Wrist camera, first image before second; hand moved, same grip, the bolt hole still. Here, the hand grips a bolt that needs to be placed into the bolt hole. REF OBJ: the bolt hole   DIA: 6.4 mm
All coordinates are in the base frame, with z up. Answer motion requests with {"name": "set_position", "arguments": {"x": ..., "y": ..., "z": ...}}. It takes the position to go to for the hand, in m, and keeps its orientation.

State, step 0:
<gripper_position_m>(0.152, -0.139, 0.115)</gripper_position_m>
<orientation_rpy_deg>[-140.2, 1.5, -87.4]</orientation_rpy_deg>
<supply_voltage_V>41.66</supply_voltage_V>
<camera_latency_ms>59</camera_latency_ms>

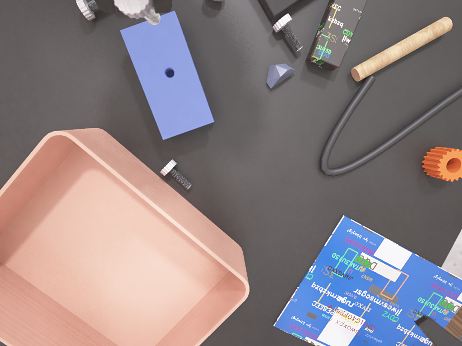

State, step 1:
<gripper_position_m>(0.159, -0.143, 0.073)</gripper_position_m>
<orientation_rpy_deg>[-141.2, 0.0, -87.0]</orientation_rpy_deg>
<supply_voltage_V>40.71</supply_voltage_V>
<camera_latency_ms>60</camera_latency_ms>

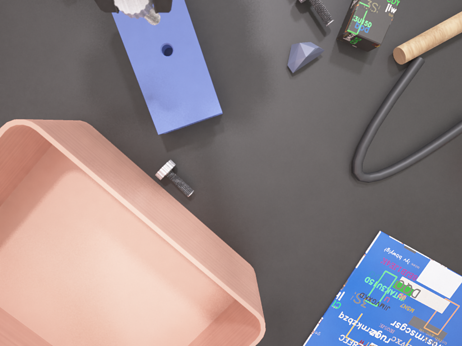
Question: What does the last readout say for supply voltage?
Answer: 40.71 V
